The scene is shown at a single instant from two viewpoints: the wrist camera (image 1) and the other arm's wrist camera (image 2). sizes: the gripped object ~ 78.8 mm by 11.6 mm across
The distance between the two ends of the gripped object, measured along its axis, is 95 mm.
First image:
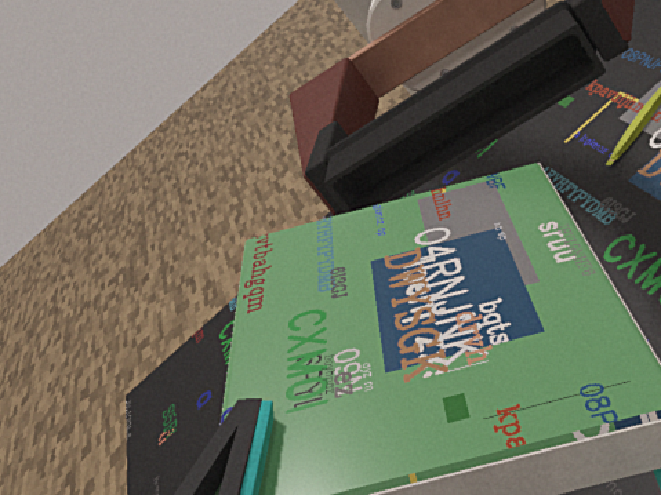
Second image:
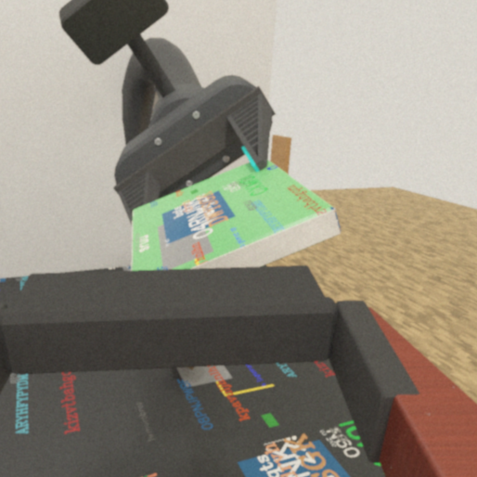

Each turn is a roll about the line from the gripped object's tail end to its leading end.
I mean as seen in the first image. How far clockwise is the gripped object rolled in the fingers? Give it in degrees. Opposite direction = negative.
-14
